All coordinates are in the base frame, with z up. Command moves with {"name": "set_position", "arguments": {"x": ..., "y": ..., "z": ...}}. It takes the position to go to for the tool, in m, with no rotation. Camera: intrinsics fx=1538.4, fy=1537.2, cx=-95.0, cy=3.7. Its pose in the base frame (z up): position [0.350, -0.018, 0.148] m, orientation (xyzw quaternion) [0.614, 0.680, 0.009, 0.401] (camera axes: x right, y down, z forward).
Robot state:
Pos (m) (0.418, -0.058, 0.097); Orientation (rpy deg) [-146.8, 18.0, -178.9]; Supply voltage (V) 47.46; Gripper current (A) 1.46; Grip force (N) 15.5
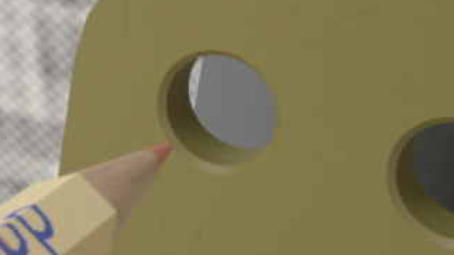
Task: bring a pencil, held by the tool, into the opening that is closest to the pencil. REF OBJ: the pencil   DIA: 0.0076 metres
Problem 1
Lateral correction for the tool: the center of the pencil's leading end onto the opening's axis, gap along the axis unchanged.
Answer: {"name": "set_position", "arguments": {"x": 0.419, "y": -0.059, "z": 0.097}}
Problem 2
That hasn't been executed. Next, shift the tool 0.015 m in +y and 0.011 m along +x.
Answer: {"name": "set_position", "arguments": {"x": 0.429, "y": -0.043, "z": 0.097}}
